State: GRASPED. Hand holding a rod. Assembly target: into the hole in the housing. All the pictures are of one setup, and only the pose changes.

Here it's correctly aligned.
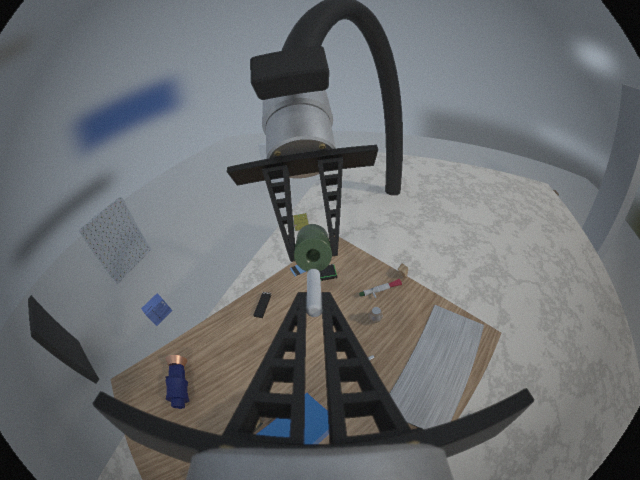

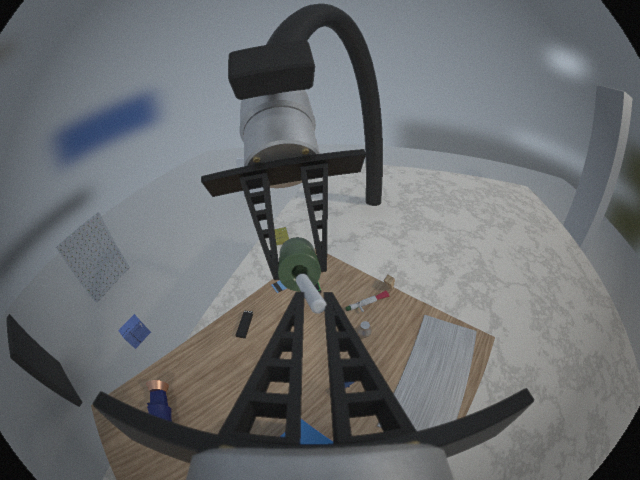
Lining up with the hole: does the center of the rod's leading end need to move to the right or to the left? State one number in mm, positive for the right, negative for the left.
-0.7
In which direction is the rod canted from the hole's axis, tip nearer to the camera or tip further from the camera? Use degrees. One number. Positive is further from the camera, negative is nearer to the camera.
5
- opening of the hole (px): [299, 273]
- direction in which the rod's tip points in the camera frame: [-0.26, -0.17, 0.95]
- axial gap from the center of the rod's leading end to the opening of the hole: 3.2 mm

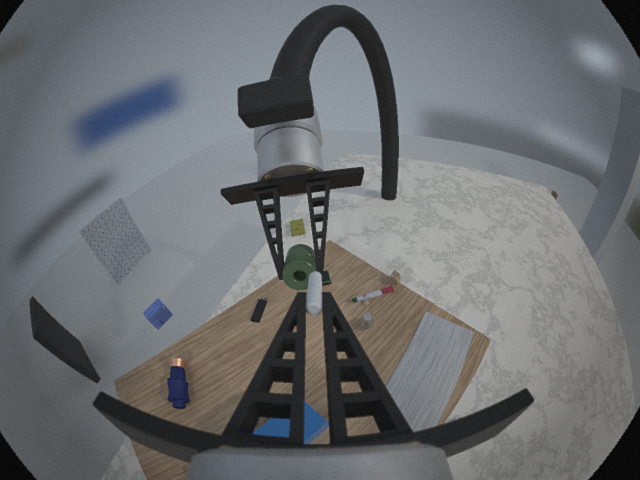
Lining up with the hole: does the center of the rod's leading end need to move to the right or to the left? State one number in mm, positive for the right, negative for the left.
-9.9
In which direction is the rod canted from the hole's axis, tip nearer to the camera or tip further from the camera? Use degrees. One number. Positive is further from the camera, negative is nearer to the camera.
6
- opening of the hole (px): [299, 276]
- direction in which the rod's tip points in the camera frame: [0.03, -0.25, 0.97]
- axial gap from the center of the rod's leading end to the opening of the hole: 28.5 mm

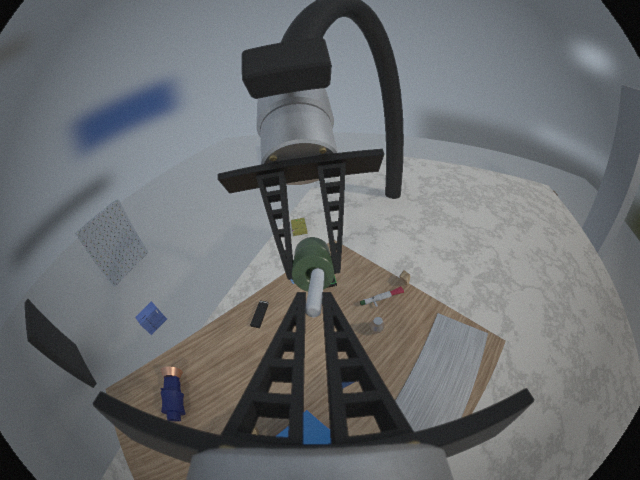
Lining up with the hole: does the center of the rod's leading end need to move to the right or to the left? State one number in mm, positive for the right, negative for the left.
-2.8
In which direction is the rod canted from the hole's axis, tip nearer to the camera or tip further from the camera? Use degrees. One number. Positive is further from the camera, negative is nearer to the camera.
-1
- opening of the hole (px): [313, 275]
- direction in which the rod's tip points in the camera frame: [0.09, -0.34, 0.93]
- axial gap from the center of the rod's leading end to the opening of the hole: 3.8 mm

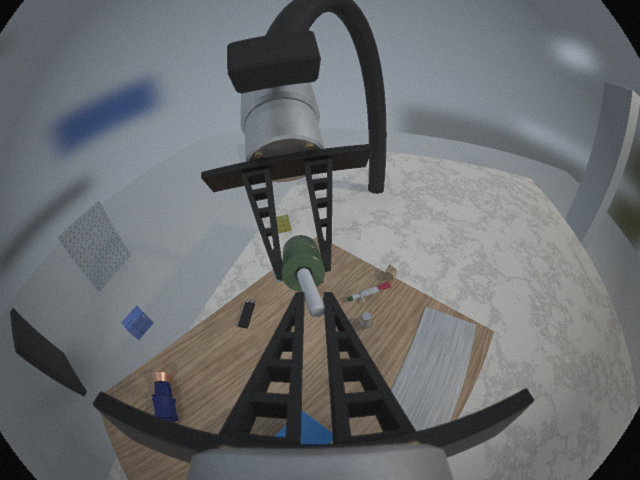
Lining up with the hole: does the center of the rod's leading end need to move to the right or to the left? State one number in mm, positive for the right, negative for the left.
0.0
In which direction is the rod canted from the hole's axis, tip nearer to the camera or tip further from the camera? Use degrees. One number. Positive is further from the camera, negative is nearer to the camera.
-1
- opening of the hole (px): [303, 274]
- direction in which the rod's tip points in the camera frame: [-0.22, -0.35, 0.91]
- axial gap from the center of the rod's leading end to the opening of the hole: 1.3 mm

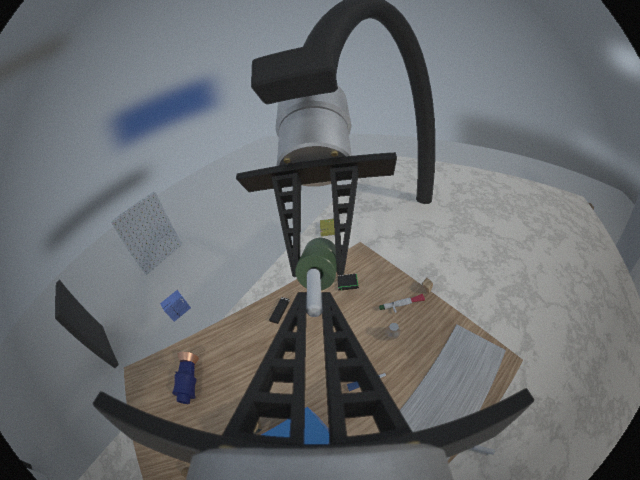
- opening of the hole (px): [315, 274]
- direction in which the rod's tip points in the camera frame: [-0.01, -0.34, 0.94]
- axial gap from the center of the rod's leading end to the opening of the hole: 8.0 mm

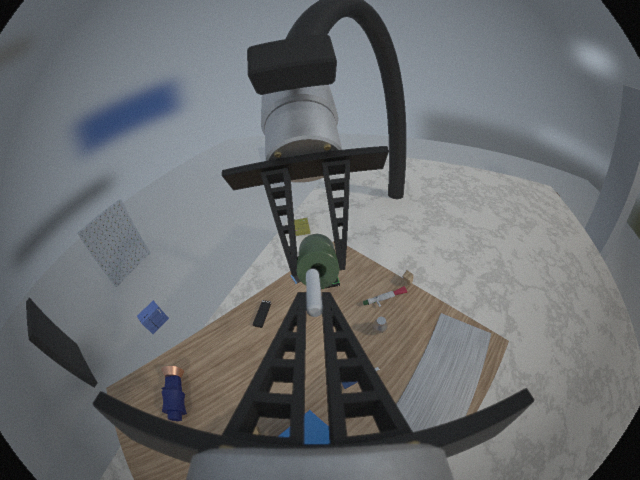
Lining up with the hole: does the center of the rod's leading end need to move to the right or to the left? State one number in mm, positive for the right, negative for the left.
3.2
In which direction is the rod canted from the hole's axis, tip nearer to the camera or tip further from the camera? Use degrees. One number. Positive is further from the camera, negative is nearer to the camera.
0
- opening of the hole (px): [318, 271]
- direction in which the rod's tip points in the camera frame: [-0.03, -0.33, 0.94]
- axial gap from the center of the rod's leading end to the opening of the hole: 3.4 mm

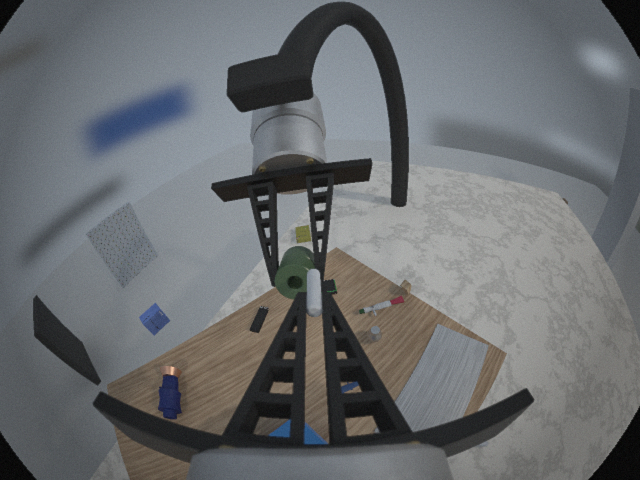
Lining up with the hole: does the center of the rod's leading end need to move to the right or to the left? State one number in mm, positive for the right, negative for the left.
-9.9
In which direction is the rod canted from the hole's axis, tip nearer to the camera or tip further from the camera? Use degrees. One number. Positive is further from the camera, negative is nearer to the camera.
-2
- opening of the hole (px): [294, 283]
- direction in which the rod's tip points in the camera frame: [-0.01, -0.34, 0.94]
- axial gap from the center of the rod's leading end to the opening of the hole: 4.4 mm
